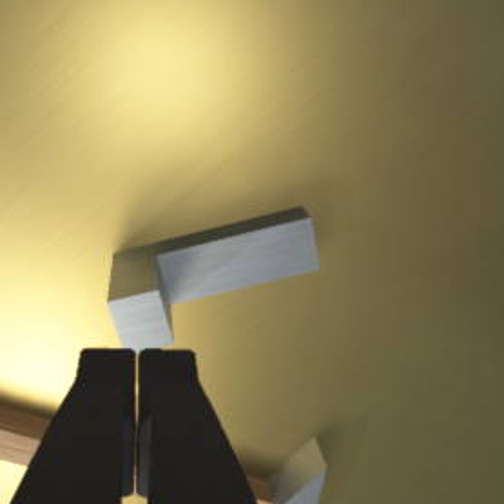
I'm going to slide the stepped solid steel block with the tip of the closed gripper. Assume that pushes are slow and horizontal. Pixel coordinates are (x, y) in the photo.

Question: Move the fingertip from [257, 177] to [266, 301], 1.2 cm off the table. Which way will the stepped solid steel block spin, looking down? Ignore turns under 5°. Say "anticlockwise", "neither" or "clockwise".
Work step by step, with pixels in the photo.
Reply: In the photo, it goes mostly down.
The center of mass is at [190, 274].
The push's line passes right of the center of mass.
Pushing down, right of the center of mass, turns it clockwise.
Answer: clockwise
